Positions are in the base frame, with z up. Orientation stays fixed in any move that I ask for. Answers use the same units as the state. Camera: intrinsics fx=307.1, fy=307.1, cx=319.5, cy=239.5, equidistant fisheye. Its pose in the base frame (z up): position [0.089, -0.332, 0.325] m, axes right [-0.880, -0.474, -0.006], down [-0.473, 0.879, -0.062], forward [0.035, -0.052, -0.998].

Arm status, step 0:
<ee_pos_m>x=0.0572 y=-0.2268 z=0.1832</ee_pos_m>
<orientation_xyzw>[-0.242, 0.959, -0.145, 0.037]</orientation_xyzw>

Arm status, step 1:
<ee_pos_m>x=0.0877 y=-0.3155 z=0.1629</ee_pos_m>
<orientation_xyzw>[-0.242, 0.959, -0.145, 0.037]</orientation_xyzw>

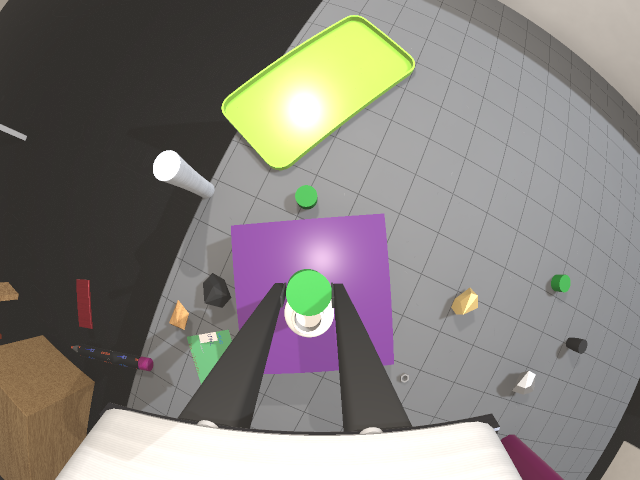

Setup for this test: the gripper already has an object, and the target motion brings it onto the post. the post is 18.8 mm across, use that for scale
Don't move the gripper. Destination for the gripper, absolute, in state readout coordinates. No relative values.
x=0.0877 y=-0.3155 z=0.1629
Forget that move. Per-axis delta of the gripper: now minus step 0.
x=0.0305 y=-0.0887 z=-0.0203
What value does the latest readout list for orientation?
[-0.242, 0.959, -0.145, 0.037]
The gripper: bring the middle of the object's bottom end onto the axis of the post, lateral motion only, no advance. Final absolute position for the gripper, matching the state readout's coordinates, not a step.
x=0.0793 y=-0.3000 z=0.1629
